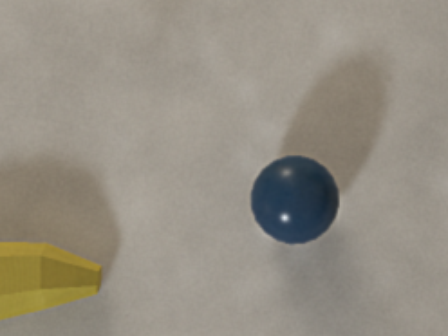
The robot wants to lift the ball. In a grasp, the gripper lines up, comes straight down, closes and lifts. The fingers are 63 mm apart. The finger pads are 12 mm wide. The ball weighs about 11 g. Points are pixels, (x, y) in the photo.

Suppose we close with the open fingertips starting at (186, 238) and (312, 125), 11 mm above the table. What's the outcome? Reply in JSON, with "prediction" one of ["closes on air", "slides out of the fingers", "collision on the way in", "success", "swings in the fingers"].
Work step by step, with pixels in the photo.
Way in: clear.
The fingers overlap it by 17 mm from their tips.
They meet a corner or a slope.
That's too steep for friction to hold.
Answer: {"prediction": "slides out of the fingers"}
